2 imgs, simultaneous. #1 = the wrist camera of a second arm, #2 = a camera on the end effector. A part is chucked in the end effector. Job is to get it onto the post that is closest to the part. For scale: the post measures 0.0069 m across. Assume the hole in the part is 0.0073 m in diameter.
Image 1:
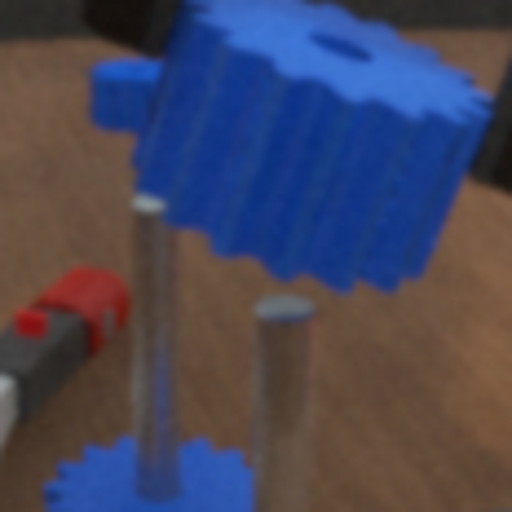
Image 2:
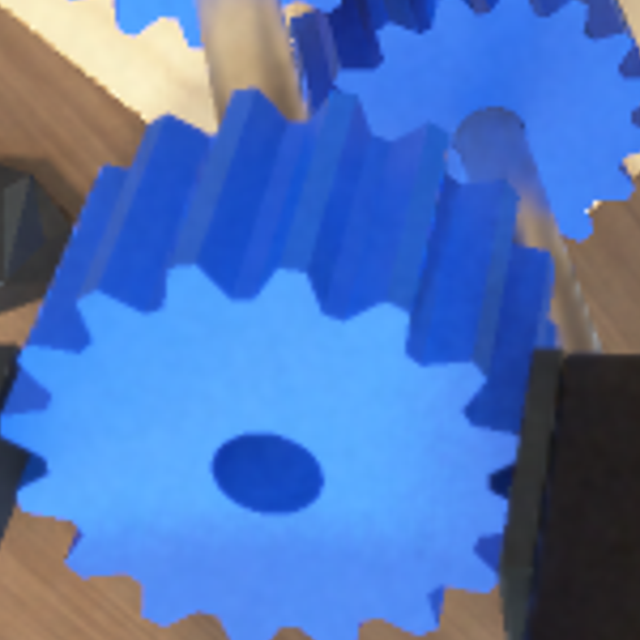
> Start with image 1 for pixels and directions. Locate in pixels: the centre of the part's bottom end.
(279, 210)
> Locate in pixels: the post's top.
(286, 305)
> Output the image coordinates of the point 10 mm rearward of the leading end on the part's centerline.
(310, 129)
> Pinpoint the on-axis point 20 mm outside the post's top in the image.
(293, 130)
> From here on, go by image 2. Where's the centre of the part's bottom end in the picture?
(319, 289)
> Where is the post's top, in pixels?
(276, 183)
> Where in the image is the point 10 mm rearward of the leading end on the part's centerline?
(294, 379)
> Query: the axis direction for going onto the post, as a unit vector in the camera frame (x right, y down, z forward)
[-0.27, -0.64, 0.72]
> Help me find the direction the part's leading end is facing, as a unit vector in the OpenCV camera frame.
[0.03, -0.64, 0.76]
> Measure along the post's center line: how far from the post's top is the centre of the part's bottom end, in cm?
1.02 cm
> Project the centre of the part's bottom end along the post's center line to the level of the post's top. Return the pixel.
(300, 205)
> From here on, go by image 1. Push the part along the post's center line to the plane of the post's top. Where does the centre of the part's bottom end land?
(276, 296)
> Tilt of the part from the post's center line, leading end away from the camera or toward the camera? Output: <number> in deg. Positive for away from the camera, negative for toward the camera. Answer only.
4
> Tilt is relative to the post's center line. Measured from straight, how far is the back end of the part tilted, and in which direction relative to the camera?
4°, toward the camera
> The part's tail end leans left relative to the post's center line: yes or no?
No
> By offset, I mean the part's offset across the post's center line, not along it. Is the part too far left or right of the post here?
left
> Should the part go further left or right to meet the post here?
right
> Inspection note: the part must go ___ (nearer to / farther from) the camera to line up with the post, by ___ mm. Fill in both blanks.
Nearer to, 2.6 mm
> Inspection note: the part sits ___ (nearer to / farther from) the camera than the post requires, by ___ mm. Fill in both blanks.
Farther from, 2.6 mm
